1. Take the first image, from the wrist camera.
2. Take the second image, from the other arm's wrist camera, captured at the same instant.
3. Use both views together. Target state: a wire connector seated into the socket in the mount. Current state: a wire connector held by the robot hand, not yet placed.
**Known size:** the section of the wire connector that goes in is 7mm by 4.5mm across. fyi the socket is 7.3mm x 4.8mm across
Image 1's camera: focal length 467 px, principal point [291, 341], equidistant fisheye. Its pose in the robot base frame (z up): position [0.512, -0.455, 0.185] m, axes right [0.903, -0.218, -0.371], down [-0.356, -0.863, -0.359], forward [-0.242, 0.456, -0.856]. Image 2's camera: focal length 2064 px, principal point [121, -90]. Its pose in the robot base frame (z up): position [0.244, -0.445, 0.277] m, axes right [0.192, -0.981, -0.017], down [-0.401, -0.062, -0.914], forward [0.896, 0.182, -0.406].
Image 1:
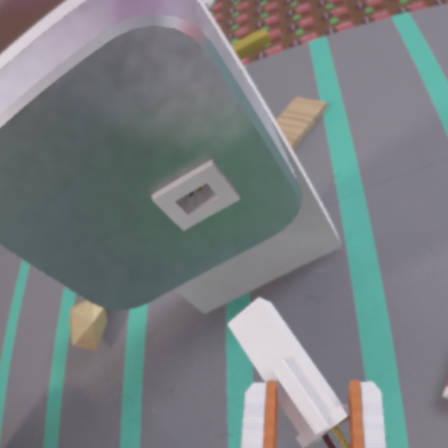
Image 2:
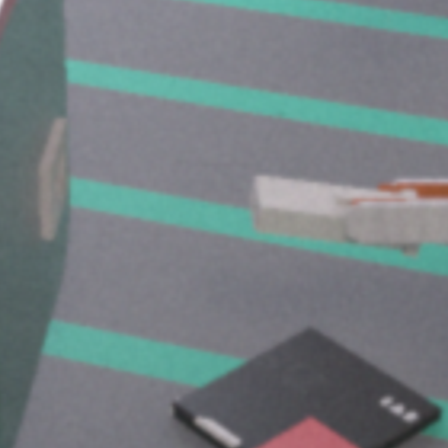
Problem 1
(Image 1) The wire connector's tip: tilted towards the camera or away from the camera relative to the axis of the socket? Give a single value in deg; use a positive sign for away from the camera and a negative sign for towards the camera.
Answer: -8

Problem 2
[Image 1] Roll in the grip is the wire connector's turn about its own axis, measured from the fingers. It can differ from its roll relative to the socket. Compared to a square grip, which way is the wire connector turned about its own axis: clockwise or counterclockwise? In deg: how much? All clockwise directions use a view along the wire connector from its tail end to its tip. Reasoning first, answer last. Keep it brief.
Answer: Across its tip, its midline runs from [233, 325] to [264, 298]
Square in the fingers, that would run from [230, 323] to [266, 301]
So it's rolled about 22° counterclockwise
Answer: Counterclockwise, 22 degrees

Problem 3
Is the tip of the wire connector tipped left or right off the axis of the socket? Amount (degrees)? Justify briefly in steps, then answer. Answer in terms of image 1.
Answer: Tip at [248, 312]
20 mm back along its center line: [316, 411]
If it were straight, that would be at [279, 422]
The difference has a component of 39.2 px right
At about 6.63 px/mm, that's 39.2 / 6.63 = 5.9 mm
Its tail end leans asin(5.9 / 20) = 17° that way, so its tip points left
Answer: Left, 17 degrees

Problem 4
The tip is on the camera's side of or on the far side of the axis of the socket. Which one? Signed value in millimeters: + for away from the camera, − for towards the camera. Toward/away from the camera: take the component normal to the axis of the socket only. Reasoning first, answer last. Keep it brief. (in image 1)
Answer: Image 1: tip at [248, 312], socket at [197, 199]
Image 2: tip at [254, 203], socket at [59, 178]
Let g be the gap along the axis, d the offset away from image 1's camera, and s the offset to the right in image 1
s ≈ 4.1 mm
In image 1 it looks 20.0 mm out along the axis: 0.67 g + 0.74 d - 0.02 s = 20.0
In image 2 it looks 27.3 mm out along the axis: 0.99 g + 0.03 d + 0.15 s = 27.3
Solving: g = 26.9 mm, d = 2.8 mm
Answer: 2.8

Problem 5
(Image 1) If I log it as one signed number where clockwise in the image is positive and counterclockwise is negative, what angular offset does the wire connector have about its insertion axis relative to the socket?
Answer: -5°

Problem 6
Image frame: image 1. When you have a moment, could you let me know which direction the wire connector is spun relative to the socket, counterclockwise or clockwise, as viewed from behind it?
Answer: Counterclockwise

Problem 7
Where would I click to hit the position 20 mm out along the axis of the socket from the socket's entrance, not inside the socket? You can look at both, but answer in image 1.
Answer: [214, 276]

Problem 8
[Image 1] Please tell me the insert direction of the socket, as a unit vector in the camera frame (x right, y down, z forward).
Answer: [-0.27, -0.84, 0.47]

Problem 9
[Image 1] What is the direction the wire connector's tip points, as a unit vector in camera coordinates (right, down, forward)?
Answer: [-0.54, -0.78, 0.30]

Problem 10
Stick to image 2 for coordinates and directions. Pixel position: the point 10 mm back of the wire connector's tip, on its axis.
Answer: [323, 212]

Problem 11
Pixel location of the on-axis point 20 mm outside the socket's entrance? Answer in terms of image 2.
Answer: [203, 186]

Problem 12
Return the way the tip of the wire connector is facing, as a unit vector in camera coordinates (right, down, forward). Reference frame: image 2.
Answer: [-0.97, -0.15, -0.18]

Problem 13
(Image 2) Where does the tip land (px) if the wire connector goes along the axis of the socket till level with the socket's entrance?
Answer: [64, 192]

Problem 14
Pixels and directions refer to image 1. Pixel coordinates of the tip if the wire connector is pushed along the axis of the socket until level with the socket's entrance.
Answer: [219, 204]
